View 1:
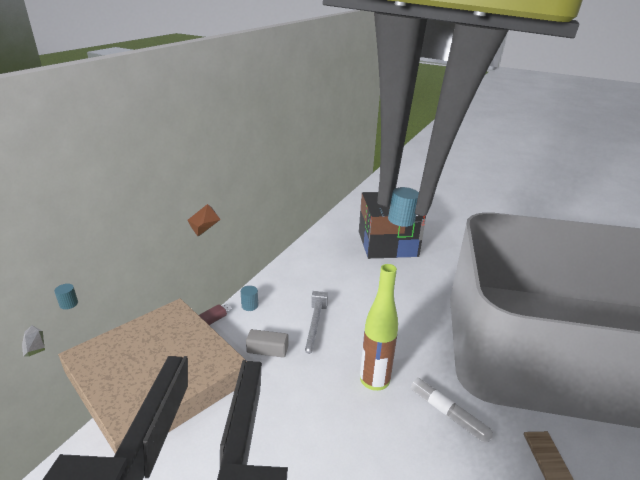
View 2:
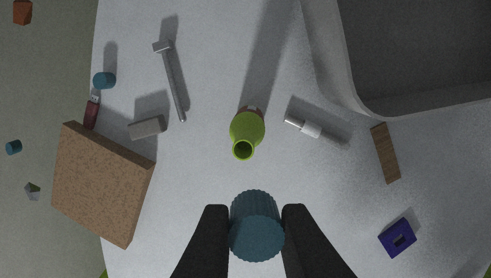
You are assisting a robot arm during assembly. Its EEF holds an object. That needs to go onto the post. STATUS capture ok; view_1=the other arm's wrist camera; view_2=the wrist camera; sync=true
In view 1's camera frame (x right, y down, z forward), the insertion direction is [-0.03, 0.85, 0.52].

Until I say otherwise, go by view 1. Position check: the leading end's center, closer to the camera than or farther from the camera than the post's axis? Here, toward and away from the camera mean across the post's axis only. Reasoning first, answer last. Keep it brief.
View 1: leading end at [401, 219], post at [388, 268]
View 2: leading end at [253, 210], post at [243, 150]
Let g be the gap along the axis, d the offset away from view 1's camera, and s the offset to the right in view 1
s ≈ 3.7 mm
In view 1 it looks 28.0 mm out along the axis: 0.83 g + 0.56 d = 28.0
In view 2 it looks 18.1 mm out along the axis: 0.26 g - 0.89 d - 0.37 s = 18.1
Solving: g = 40.5 mm, d = -10.0 mm
So: Closer
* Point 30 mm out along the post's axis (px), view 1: [394, 226]
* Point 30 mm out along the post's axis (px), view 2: [238, 172]
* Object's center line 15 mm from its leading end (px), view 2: [256, 236]
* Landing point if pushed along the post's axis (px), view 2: [255, 169]
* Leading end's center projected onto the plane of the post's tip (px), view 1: [393, 277]
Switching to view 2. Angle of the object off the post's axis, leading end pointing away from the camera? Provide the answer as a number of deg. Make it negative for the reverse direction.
+1
